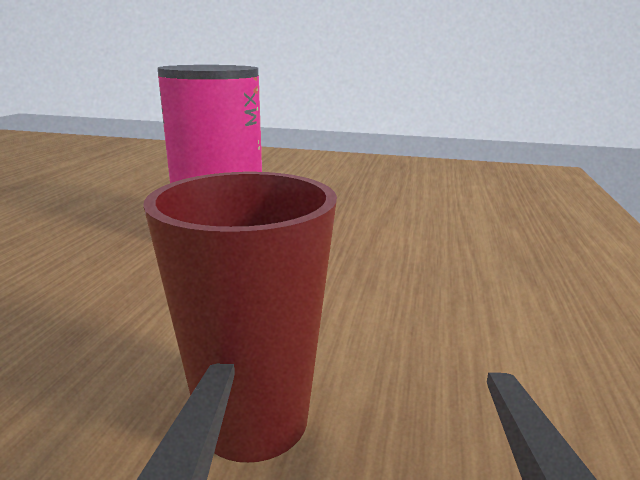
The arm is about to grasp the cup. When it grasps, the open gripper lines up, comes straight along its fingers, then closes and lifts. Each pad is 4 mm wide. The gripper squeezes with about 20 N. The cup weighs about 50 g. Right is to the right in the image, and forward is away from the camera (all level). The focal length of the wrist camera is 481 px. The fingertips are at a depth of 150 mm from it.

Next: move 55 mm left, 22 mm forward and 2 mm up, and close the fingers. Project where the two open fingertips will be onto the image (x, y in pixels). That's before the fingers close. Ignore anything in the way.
(89, 323) and (312, 329)

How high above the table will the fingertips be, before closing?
48 mm

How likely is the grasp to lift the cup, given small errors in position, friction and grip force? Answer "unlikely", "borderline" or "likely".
borderline

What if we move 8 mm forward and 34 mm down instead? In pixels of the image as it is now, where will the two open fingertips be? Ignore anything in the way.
(243, 433) and (465, 441)

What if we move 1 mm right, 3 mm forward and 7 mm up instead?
(238, 345) and (491, 353)

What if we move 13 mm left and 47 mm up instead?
(178, 229) and (466, 237)
